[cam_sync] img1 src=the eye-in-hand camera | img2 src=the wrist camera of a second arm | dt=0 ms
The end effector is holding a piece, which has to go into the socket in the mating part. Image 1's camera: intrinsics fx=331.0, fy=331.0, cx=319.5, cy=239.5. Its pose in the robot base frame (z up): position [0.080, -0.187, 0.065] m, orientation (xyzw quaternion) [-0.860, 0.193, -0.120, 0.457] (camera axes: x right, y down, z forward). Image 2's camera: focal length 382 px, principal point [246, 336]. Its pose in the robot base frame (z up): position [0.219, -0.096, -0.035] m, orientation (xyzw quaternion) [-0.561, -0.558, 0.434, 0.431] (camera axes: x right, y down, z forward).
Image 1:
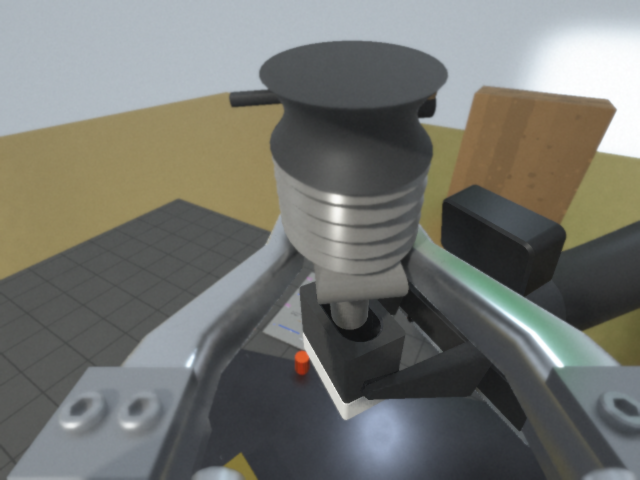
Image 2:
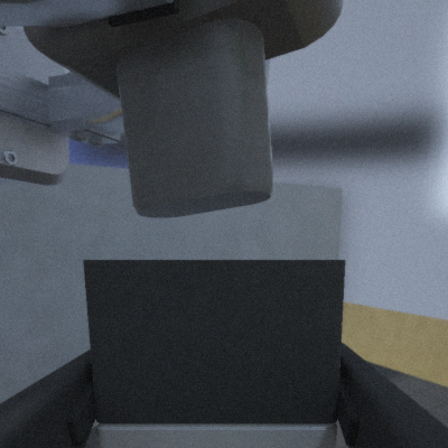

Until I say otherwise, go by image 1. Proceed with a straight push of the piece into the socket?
Not yet. Tilt the piece's tail end 6° away from the viewer, pivoting on its tip. Twist it 22° anticlockwise, as seen from its tail end. Shift the piece 5 mm away from the viewer. Then slide it straight in.

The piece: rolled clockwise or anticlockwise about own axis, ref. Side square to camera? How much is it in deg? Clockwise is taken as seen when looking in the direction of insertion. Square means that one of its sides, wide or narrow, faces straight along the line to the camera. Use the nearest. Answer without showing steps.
9° anticlockwise

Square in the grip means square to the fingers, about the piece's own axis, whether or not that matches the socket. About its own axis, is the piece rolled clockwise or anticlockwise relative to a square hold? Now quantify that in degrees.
5° anticlockwise
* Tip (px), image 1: [346, 298]
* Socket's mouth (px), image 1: [348, 308]
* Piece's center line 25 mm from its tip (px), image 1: [346, 253]
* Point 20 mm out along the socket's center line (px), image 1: [349, 273]
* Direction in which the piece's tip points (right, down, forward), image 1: [0.04, 0.76, 0.65]
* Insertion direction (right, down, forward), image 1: [0.03, 0.82, 0.57]
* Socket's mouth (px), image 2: [219, 259]
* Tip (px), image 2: [202, 206]
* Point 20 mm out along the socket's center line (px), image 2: [217, 155]
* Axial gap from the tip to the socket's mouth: 11 mm
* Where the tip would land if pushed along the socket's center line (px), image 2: [203, 259]
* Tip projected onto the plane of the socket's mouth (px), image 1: [345, 317]
